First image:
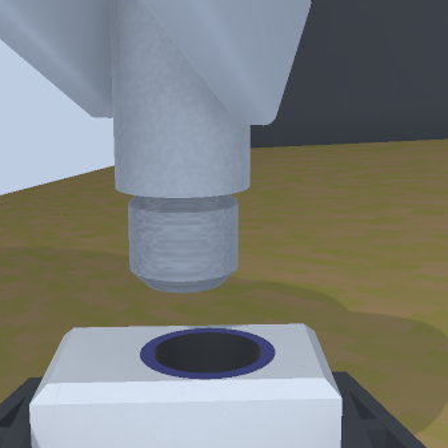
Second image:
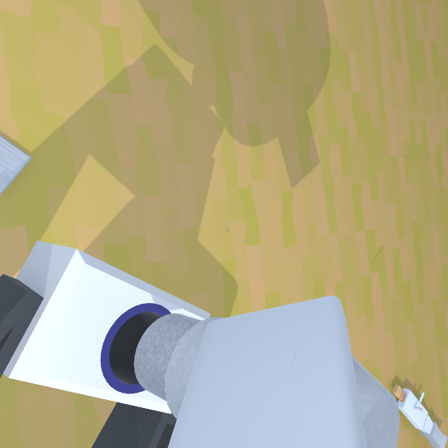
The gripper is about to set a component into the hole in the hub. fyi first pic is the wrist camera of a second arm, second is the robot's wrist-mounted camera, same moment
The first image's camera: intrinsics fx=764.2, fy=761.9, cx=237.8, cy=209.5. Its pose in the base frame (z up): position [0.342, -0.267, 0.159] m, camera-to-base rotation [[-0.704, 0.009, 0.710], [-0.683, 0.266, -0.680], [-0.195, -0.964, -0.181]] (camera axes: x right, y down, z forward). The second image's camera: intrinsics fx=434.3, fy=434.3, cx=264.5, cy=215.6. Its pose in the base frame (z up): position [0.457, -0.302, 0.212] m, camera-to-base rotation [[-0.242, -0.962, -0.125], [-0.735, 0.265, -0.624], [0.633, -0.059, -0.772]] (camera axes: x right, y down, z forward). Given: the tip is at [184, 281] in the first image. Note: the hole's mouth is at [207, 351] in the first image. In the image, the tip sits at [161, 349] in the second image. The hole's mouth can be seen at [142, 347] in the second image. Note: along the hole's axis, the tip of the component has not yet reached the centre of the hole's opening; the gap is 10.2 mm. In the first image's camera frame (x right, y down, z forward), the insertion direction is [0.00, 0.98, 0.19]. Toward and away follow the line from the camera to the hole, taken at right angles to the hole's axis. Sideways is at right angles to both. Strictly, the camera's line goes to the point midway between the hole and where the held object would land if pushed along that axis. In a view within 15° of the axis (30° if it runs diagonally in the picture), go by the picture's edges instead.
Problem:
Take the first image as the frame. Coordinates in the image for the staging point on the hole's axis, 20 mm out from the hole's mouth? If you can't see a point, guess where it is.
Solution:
[206, 217]
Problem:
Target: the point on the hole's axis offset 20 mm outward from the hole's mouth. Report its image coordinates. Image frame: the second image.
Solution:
[202, 373]
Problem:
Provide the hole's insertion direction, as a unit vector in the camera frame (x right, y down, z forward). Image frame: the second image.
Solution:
[-0.75, -0.05, 0.66]
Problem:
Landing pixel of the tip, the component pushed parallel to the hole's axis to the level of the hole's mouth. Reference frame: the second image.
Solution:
[133, 337]
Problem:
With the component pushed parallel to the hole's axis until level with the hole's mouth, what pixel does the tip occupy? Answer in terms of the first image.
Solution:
[185, 348]
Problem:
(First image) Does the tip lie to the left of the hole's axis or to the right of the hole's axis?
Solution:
left
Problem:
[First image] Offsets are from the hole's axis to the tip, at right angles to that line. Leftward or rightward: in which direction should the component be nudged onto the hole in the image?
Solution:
Rightward
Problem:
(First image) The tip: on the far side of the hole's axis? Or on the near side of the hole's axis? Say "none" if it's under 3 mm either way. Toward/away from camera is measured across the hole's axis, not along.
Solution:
none
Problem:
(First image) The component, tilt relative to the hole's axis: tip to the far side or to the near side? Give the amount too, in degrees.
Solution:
0.0 degrees
